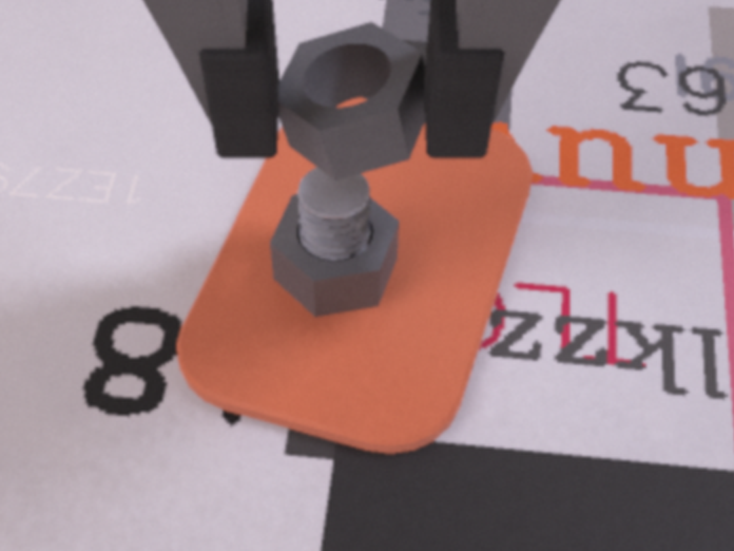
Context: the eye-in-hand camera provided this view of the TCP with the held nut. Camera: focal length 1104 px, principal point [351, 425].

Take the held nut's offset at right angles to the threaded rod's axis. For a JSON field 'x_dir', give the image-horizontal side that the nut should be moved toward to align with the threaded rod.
left

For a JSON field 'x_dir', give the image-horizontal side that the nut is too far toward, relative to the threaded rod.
right

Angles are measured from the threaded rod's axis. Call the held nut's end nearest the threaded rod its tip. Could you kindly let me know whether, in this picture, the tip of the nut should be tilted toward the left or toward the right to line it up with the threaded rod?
The tip should be tilted toward the left.

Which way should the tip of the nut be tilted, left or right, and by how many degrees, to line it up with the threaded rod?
Left, 12 degrees
